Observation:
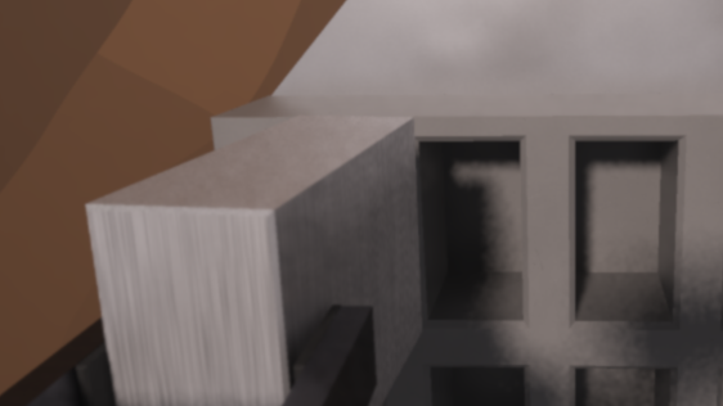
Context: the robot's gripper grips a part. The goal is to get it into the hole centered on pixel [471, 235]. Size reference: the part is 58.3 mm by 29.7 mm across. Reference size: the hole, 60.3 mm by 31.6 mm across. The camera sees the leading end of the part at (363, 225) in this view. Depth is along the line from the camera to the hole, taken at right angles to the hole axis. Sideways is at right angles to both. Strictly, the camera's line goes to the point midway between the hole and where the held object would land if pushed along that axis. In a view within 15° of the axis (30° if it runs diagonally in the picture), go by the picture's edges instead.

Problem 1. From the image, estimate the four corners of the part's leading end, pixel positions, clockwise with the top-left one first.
(303, 117), (411, 119), (419, 327), (319, 322)

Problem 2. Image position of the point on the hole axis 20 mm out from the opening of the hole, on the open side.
(462, 258)

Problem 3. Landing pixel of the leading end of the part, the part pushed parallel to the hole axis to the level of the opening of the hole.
(396, 186)

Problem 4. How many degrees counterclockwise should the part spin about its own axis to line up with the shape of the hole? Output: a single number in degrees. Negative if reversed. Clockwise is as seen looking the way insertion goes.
0.7

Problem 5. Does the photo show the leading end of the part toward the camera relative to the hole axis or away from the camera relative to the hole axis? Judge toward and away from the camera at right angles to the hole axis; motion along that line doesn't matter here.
Toward

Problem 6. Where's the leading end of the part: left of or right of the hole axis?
Left

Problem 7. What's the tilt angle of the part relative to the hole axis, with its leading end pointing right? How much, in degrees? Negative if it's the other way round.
2.9
